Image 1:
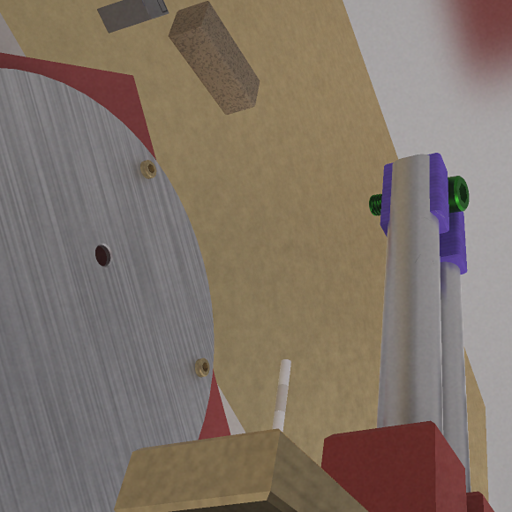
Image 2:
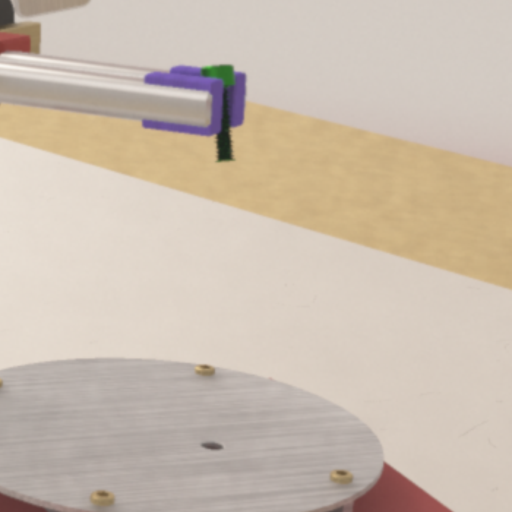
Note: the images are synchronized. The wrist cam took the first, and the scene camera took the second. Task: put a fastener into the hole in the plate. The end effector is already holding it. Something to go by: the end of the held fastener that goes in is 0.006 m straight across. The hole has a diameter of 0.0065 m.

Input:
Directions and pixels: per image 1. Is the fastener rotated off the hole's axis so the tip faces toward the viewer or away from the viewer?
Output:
away
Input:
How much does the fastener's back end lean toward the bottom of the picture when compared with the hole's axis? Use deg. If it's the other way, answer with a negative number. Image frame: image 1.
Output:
5
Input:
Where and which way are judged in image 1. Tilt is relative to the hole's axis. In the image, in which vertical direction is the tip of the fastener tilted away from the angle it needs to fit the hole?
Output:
Up
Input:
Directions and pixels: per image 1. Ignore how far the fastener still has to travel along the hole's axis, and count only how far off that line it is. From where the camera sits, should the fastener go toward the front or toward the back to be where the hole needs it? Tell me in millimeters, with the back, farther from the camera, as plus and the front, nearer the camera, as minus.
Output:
-1.1 mm
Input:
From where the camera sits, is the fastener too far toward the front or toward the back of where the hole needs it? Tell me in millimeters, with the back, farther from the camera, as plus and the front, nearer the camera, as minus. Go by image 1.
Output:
+1.1 mm
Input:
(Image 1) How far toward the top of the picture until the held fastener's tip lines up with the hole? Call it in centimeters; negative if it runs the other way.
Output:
0.50
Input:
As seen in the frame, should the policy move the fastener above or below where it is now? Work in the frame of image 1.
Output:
Above
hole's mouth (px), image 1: [104, 255]
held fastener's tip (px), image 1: [373, 205]
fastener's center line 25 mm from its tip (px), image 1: [457, 193]
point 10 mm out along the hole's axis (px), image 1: [133, 247]
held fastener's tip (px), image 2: [225, 161]
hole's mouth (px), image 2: [212, 445]
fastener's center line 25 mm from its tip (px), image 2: [217, 71]
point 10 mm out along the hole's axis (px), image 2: [215, 411]
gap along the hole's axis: 8.35 cm
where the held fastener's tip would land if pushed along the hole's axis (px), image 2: [198, 447]
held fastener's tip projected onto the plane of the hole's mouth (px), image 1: [111, 270]
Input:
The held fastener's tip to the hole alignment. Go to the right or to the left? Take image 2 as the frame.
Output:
right
